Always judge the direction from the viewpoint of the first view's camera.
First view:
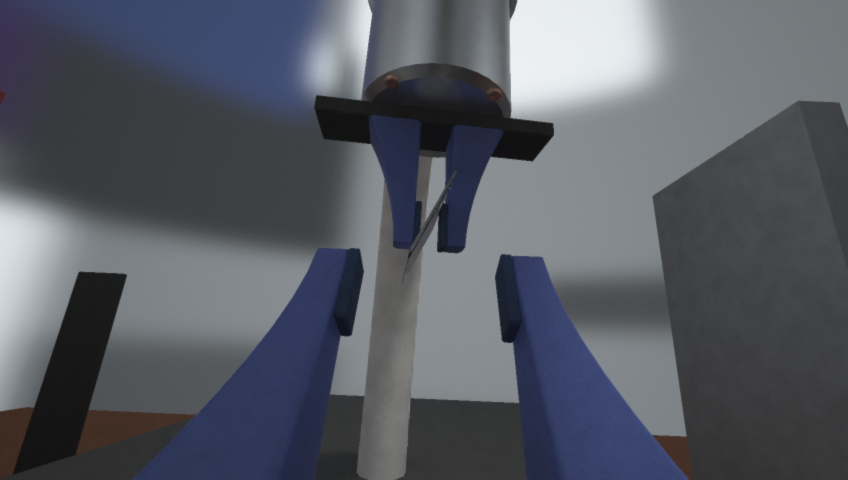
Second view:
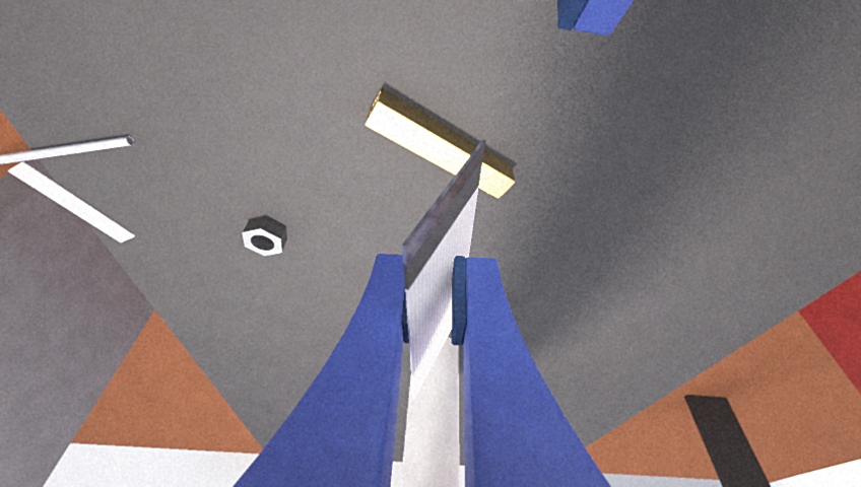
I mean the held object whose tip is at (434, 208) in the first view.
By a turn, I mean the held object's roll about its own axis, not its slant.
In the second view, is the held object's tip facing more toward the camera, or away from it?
Toward
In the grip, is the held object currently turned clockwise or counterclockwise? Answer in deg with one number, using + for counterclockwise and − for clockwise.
-25
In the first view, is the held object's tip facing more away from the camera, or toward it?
Toward
